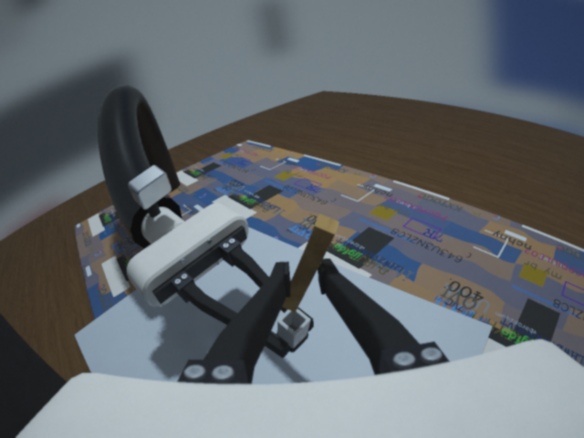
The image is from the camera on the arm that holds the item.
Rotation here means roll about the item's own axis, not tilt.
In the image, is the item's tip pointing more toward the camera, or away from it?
Away
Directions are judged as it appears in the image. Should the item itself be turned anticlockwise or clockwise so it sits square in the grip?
Anticlockwise
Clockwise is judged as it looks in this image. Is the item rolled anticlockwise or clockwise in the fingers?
Clockwise
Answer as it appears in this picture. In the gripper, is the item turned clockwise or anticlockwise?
Clockwise
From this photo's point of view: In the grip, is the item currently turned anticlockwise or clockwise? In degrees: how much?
Clockwise, 20°
